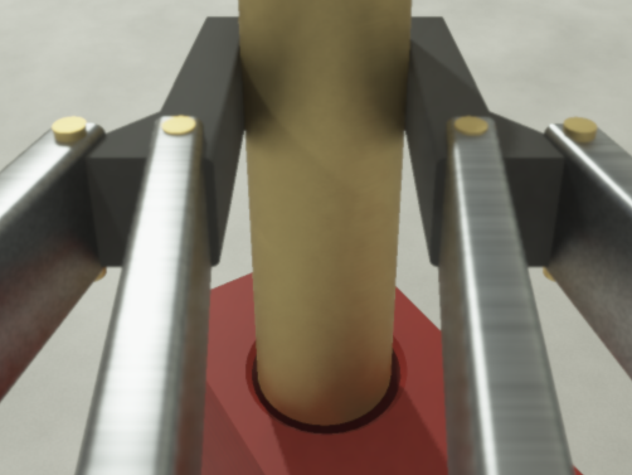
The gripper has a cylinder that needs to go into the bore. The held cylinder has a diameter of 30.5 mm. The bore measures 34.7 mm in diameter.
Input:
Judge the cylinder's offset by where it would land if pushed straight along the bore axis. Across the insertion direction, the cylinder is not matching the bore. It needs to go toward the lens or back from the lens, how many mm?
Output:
Back from the lens, 2.0 mm.

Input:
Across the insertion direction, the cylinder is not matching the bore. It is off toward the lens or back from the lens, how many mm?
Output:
Toward the lens, 2.0 mm.

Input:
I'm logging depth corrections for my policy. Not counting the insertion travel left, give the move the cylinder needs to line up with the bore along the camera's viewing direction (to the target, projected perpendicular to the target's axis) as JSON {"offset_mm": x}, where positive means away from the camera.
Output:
{"offset_mm": 2.0}
